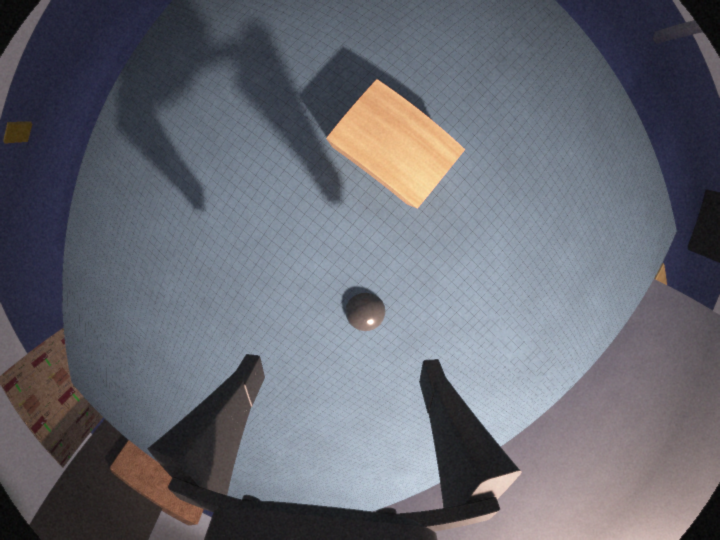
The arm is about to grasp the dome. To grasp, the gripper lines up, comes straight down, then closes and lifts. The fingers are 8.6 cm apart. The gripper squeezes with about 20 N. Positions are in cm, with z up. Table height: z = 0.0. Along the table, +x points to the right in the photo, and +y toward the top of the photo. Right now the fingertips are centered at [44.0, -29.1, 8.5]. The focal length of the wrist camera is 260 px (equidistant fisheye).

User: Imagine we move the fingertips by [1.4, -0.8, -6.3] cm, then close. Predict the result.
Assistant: The fingers miss it, and close on air.

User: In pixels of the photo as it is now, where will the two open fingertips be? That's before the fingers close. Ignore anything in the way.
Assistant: [309, 325] and [421, 326]

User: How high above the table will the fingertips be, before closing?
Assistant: 2.2 cm

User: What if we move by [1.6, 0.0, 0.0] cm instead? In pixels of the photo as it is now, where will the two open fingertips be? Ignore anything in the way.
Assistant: [291, 369] and [449, 369]

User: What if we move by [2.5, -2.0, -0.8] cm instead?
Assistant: [312, 387] and [453, 384]
